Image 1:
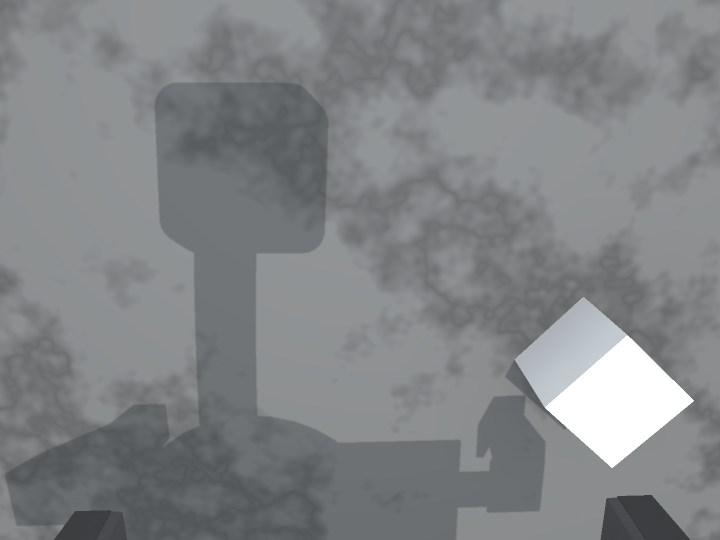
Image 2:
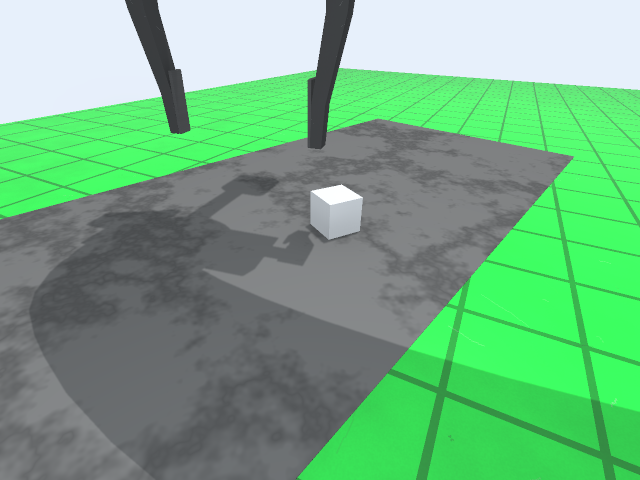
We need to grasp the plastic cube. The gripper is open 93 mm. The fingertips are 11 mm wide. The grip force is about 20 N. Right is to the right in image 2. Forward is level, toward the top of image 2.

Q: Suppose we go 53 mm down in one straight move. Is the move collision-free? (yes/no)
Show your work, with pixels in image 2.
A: Path of the gripper's tip: [245, 138] to [251, 208]
Height above the table: 61 mm to 8 mm
After 35 mm, a finger hits the plastic cube at [312, 191].
Answer: no
